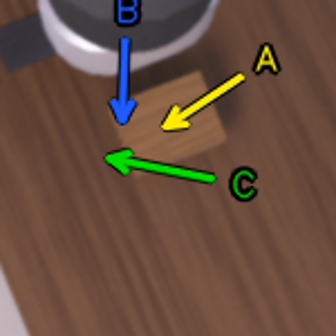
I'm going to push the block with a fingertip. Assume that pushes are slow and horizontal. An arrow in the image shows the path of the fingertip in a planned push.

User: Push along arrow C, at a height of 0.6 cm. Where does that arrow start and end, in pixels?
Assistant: From (211, 178) to (109, 158)

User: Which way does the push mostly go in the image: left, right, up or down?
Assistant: left

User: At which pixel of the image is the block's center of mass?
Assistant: (167, 124)

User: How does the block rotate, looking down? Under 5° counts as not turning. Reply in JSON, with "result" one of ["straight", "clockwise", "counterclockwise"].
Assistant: {"result": "clockwise"}
